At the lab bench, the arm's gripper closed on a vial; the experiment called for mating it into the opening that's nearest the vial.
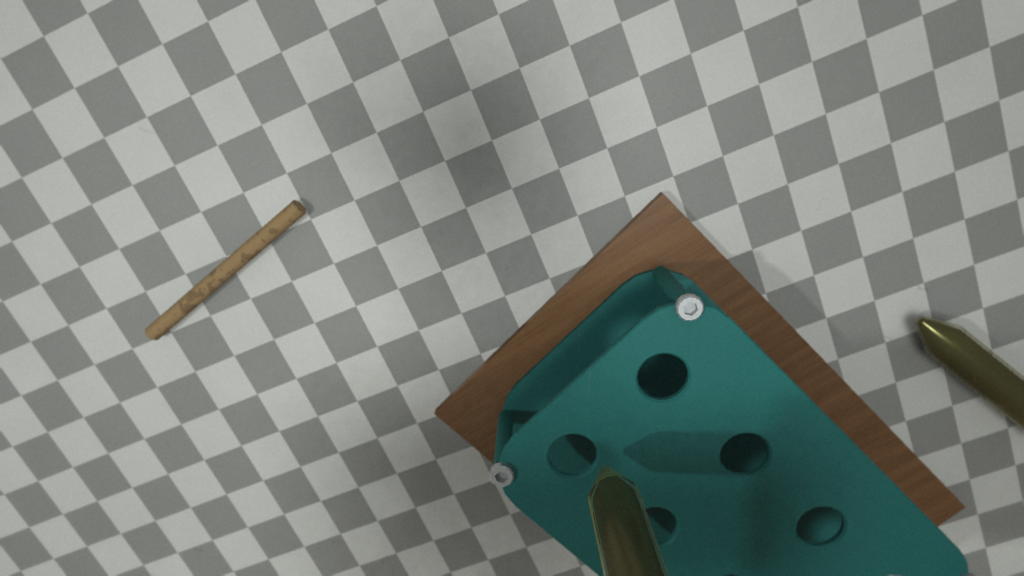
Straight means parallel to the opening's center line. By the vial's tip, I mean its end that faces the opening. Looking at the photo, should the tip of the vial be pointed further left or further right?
It should be pointed further right.
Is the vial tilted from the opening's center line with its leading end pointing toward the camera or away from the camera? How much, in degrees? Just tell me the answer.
away, 0.3°
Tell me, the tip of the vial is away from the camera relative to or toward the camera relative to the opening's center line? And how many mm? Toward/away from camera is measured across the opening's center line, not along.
toward, 0.6 mm
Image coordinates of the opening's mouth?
(573, 456)
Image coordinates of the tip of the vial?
(606, 471)
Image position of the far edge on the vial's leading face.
(607, 476)
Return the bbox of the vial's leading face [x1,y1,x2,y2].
[600, 466, 612, 476]
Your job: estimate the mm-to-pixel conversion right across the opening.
3.6
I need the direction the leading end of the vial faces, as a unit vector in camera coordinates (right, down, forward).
[-0.01, -0.27, 0.96]
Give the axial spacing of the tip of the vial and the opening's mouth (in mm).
10.1 mm
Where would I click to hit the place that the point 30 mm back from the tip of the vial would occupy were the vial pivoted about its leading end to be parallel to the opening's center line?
(625, 555)
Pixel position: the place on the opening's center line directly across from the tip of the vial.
(576, 478)
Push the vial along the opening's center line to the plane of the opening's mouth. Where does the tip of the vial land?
(601, 450)
